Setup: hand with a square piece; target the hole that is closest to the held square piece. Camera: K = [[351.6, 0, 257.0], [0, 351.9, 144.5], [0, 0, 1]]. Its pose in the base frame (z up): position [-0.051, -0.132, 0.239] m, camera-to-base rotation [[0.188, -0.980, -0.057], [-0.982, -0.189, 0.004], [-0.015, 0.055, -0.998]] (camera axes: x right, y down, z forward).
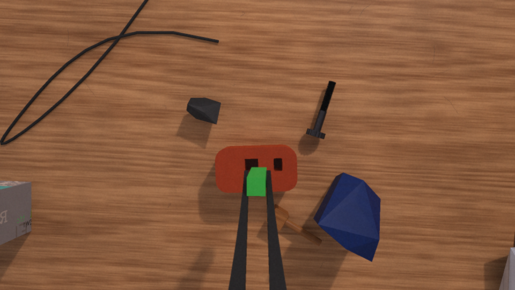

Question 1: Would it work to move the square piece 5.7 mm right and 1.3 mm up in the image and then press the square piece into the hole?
Not yet. That move goes the wrong way. Shift the square piece 5.7 mm left and 1.3 mm up in the image. Then slide it straight in.
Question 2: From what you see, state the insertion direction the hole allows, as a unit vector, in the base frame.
[0.00, 0.00, -1.00]
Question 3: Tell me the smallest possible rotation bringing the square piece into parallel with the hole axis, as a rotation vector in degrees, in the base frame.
[1, 0, 0]
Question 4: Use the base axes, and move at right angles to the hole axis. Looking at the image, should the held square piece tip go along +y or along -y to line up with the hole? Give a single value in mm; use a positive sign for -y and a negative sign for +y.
-5.8
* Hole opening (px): [251, 165]
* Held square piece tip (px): [259, 174]
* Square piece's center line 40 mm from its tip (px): [256, 186]
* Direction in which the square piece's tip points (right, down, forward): [0.04, -0.05, 1.00]
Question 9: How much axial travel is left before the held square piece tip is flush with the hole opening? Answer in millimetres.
Hard to tell from nearly end-on: about 31 to 57 mm. A look from the side would settle it.
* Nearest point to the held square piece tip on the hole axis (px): [249, 172]
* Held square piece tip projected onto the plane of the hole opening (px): [259, 167]
